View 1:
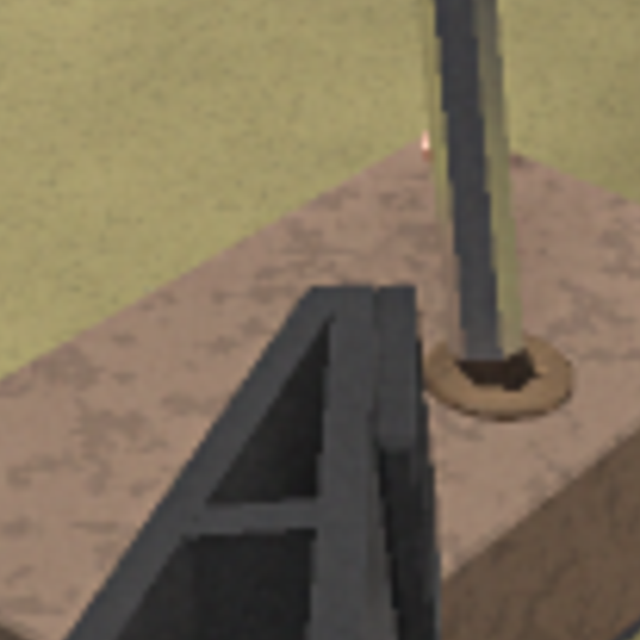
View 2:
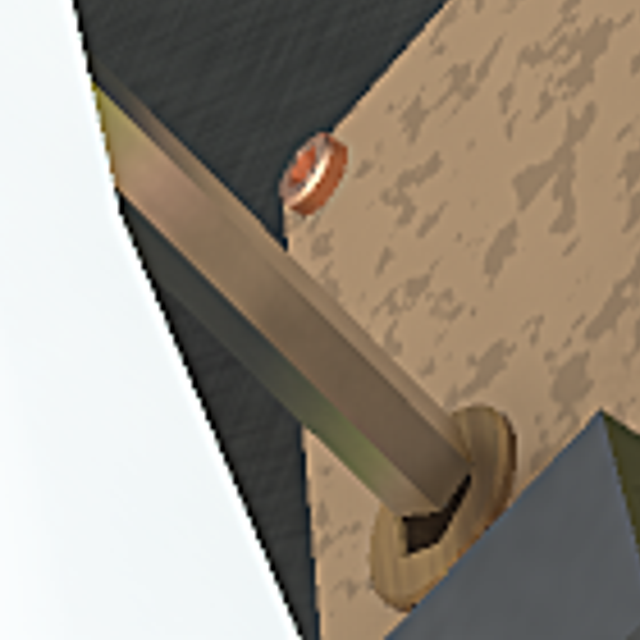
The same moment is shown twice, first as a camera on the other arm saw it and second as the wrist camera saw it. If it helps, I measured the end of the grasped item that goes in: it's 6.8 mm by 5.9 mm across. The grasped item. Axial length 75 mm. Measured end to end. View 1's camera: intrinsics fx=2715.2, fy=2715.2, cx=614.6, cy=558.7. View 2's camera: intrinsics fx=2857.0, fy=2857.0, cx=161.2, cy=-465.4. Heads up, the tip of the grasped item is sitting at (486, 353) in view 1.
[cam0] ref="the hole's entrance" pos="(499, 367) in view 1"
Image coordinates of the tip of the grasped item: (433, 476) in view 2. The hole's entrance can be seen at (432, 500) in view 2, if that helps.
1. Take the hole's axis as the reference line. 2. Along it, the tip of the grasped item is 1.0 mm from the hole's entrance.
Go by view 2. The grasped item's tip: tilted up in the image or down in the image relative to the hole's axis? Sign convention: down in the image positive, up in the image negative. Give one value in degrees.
10
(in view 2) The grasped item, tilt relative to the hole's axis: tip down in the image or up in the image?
down
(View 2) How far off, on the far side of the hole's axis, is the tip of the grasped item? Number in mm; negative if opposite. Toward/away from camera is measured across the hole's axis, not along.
-0.5
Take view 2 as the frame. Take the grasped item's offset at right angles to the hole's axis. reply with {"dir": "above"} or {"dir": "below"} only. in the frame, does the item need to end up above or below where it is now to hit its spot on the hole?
{"dir": "below"}
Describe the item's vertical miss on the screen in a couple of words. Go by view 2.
Too far up
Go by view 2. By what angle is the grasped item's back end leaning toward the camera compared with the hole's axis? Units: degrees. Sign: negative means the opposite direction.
14
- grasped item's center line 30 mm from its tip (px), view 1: (458, 18)
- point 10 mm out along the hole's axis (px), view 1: (507, 271)
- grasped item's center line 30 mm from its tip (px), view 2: (147, 189)
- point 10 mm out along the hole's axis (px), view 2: (309, 422)
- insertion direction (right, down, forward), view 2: [0.80, 0.56, 0.21]
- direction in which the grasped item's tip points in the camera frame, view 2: [0.60, 0.70, 0.39]
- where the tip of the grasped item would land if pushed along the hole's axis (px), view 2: (445, 484)
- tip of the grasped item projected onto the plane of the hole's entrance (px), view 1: (485, 363)
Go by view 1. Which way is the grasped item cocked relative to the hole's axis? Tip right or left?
right
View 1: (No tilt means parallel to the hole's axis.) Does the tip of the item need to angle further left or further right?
Further left
